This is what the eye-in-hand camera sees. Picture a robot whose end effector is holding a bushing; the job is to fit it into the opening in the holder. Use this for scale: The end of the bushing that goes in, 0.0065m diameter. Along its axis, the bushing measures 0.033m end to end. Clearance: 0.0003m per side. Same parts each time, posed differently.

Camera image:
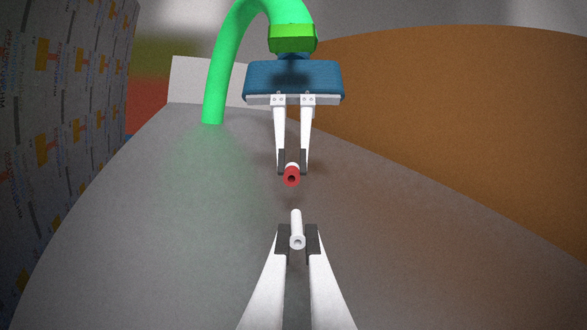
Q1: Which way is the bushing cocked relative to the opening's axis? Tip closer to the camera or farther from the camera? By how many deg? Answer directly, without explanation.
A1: Farther, 0.1°
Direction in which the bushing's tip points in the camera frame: [-0.02, -0.26, 0.97]
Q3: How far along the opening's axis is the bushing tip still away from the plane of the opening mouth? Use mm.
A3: Hard to tell at this size: probably 63 to 85 mm. A closer look would settle it.

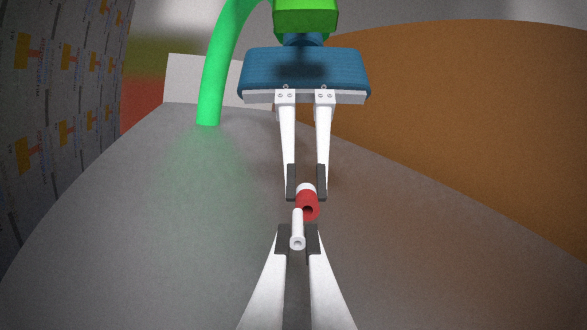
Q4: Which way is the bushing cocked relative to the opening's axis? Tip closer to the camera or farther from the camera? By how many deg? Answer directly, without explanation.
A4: Closer, 2.6°
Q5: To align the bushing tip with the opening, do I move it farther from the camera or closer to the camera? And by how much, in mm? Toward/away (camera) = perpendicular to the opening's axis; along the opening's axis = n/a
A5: Closer, 0.5 mm
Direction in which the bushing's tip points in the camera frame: [0.02, -0.30, 0.95]
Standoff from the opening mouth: 1.2 mm

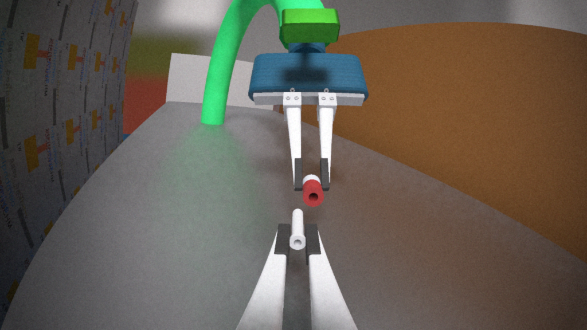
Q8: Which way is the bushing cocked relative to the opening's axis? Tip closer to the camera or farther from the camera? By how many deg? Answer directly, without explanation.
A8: 0.0°
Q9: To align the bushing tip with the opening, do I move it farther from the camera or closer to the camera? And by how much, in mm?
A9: Farther, 1.5 mm
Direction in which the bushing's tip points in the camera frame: [0.02, -0.26, 0.97]
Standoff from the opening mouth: 27.5 mm

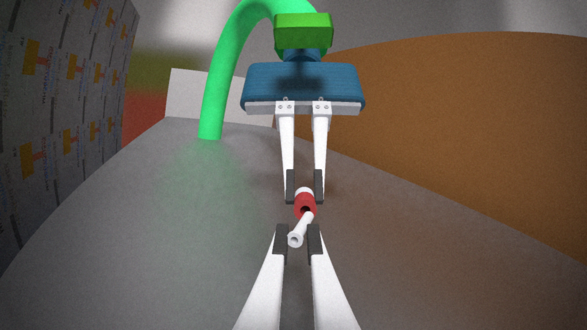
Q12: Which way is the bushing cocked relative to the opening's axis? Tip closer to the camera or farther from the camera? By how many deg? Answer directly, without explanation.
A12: Farther, 1.9°
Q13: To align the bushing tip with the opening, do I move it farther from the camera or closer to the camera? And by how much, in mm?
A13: Farther, 0.7 mm
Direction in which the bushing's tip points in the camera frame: [0.28, -0.17, 0.95]
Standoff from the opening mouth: 11.6 mm

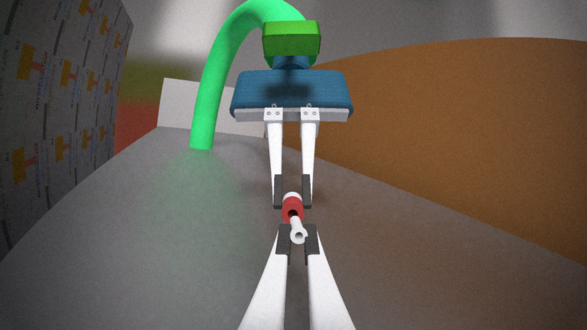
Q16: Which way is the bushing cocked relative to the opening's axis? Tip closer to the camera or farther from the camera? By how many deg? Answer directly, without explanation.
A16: Farther, 8.0°
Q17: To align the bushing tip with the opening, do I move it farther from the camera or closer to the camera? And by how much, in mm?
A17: Closer, 0.7 mm
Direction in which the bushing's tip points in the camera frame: [-0.05, 0.01, 1.00]
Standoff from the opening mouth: 10.5 mm

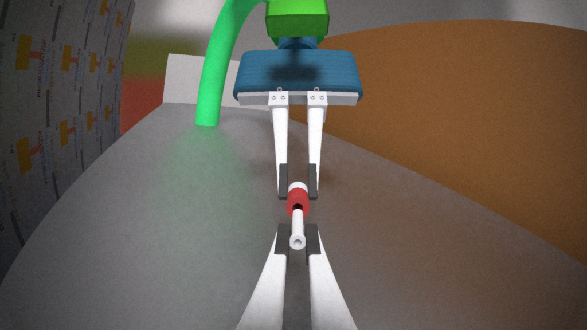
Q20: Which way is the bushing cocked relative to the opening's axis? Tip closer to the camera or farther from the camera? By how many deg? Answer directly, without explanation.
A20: 0.0°
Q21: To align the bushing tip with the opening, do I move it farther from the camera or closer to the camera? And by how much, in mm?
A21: 0.0 mm
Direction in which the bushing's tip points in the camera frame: [0.02, -0.26, 0.97]
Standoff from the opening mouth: 7.9 mm

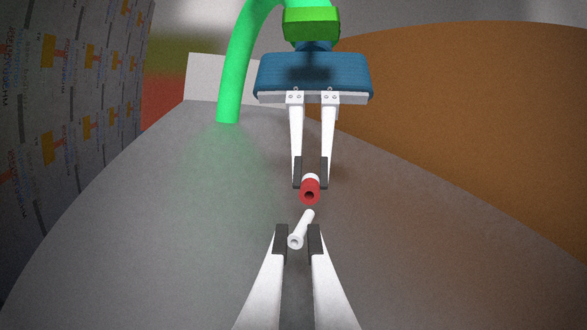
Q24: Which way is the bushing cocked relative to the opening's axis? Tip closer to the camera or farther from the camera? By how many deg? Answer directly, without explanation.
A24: Closer, 1.3°
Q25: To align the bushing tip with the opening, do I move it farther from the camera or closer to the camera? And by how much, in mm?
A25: Closer, 0.8 mm
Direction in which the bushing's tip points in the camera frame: [0.29, -0.26, 0.92]
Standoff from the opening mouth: 27.8 mm

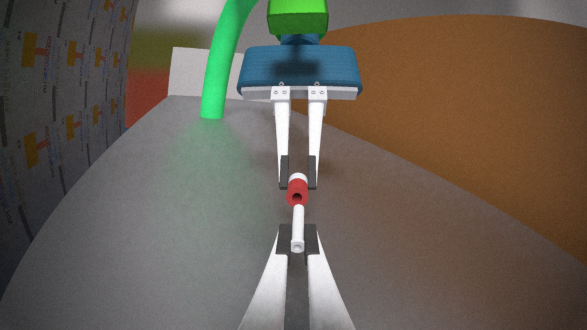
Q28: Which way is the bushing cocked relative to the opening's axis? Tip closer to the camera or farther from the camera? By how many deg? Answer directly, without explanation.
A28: Closer, 9.8°
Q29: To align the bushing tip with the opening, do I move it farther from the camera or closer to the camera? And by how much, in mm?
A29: Farther, 1.6 mm
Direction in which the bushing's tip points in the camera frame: [0.04, -0.45, 0.89]
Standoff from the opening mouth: 19.7 mm
